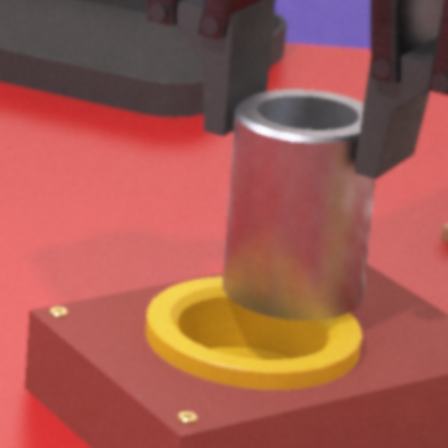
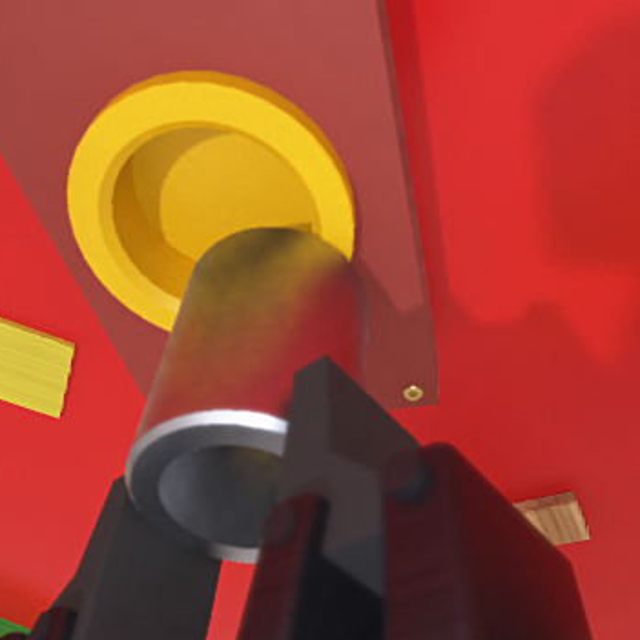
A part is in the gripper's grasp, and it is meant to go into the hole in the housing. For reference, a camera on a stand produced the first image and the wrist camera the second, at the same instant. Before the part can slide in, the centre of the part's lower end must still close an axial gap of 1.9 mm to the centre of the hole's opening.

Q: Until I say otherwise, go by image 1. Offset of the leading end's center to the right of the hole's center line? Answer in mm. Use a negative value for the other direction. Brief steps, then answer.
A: Leading end at [292, 289], hole at [254, 321]
Gap along the axis ≈ 1.9 mm
Pushed straight in, it lands at [291, 296]
Its miss has a component of 34.7 px to the right
Scale that way ≈ 3.98 px/mm
Offset = 34.7 / 3.98 = 8.7 mm
Final answer: 8.7
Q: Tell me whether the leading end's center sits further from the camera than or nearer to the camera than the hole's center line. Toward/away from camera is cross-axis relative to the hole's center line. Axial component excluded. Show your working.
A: Image 1: leading end at [292, 289], hole at [254, 321]
Image 2: leading end at [276, 308], hole at [209, 234]
Let g be the gap along the axis, d the offset away from image 1's camera, and s the offset to the right in image 1
s ≈ 8.7 mm
In image 1 it looks 9.2 mm out along the axis: 0.9 g + 0.43 d = 9.2
In image 2 it looks 17.1 mm across the axis (right is positive): 1.0 d - 0.03 s = 17.1
Solving: g = 1.9 mm, d = 17.4 mm
Final answer: further
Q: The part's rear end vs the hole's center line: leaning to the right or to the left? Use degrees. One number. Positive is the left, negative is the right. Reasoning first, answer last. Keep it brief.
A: Leading end at [292, 289]
30 mm back along its center line: [302, 181]
If it were straight, that would be at [305, 182]
The difference has a component of 2.9 px to the left
At about 4.02 px/mm, that's 2.9 / 4.02 = 0.7 mm
Its rear end leans asin(0.7 / 30) = 1° that way, so its leading end points to the right
Final answer: 1
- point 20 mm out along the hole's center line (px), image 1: [262, 248]
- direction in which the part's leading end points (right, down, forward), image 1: [-0.03, 0.93, 0.37]
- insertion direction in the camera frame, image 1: [-0.05, 0.93, 0.38]
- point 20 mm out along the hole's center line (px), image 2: [187, 299]
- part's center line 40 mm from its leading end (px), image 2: [249, 459]
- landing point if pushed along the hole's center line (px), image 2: [277, 303]
